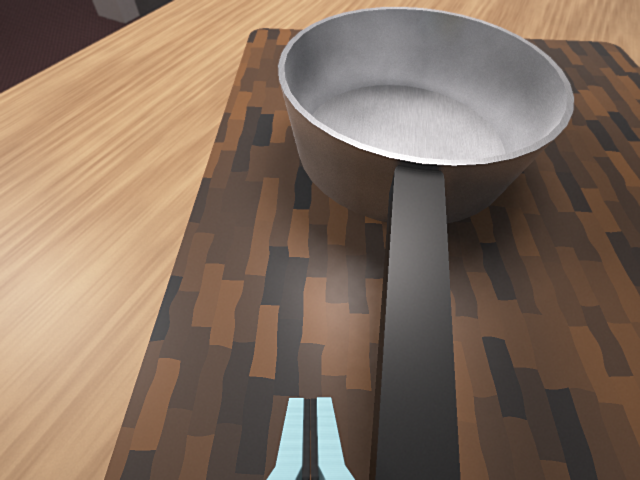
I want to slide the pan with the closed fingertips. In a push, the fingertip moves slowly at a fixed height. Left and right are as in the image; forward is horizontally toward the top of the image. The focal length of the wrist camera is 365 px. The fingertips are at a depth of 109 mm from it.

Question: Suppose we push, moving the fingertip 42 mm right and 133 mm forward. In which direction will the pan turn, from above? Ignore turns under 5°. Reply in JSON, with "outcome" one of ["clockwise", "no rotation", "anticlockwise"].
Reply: {"outcome": "no rotation"}

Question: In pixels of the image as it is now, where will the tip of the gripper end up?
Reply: [395, 137]

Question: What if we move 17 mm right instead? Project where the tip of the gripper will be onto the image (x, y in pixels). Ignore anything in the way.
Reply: [368, 419]

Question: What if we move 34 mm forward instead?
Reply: [311, 313]
